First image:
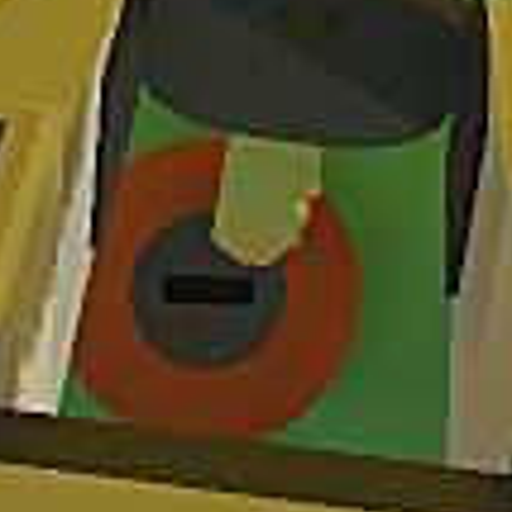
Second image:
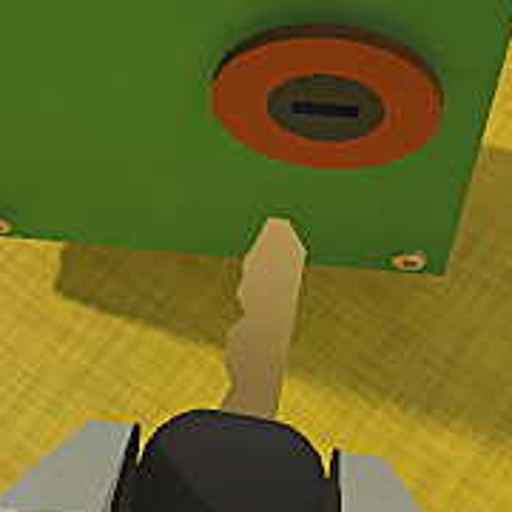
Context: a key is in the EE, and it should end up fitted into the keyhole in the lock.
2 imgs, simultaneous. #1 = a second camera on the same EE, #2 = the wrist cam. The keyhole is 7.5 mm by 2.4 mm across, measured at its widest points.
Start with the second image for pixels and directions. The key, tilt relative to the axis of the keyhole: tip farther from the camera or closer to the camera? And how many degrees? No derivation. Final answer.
20° closer
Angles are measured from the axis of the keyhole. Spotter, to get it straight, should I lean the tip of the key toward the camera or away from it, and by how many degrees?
Away from the camera, 20°
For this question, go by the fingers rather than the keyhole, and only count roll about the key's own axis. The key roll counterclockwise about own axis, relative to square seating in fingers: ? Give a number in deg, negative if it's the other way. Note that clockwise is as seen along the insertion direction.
0
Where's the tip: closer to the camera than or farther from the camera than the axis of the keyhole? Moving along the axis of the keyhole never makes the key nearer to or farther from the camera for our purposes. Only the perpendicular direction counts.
Farther
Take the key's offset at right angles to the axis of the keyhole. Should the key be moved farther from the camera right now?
No
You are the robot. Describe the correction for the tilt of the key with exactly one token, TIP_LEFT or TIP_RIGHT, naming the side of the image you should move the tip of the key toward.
TIP_LEFT
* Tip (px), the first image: [255, 252]
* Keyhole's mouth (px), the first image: [208, 290]
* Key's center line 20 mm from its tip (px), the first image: [282, 132]
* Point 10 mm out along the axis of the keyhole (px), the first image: [205, 282]
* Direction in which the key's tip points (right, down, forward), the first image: [-0.11, 0.58, 0.81]
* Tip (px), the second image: [278, 219]
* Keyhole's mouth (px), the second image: [325, 109]
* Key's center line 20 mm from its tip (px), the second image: [246, 400]
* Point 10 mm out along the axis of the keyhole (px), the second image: [316, 189]
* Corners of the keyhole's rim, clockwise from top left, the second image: [291, 100], [359, 106], [358, 118], [291, 112]
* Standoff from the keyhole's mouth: 12.8 mm
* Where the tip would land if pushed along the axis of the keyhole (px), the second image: [290, 118]
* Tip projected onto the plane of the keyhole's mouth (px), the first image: [255, 263]
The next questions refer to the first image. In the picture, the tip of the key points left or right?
left
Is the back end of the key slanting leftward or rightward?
It slants rightward.
